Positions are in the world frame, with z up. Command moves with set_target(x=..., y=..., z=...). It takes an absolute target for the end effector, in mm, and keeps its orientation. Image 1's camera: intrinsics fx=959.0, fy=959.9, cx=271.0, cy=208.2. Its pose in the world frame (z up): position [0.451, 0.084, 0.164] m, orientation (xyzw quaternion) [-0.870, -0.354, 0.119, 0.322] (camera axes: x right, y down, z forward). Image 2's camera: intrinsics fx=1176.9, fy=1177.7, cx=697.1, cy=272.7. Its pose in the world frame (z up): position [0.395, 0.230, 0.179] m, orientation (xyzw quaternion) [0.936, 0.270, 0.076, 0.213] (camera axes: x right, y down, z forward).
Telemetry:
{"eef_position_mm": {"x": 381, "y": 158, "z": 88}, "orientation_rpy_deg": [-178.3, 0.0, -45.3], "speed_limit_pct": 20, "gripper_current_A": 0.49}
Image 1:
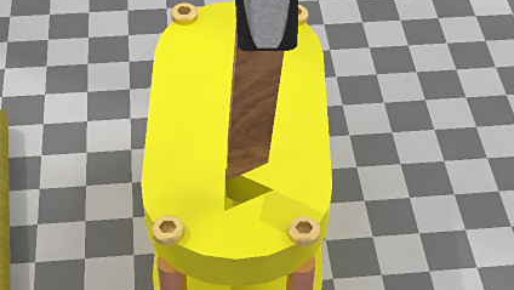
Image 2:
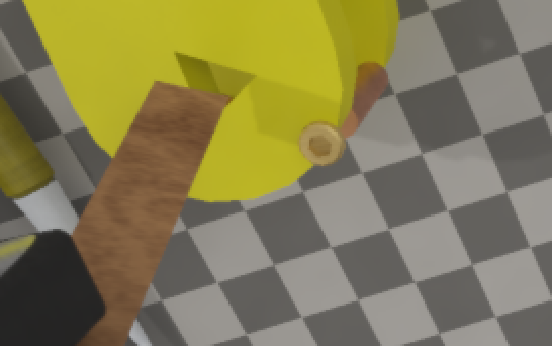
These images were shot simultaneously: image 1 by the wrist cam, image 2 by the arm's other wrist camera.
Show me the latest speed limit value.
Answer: 20%
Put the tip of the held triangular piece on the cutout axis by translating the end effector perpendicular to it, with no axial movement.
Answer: set_target(x=381, y=158, z=88)
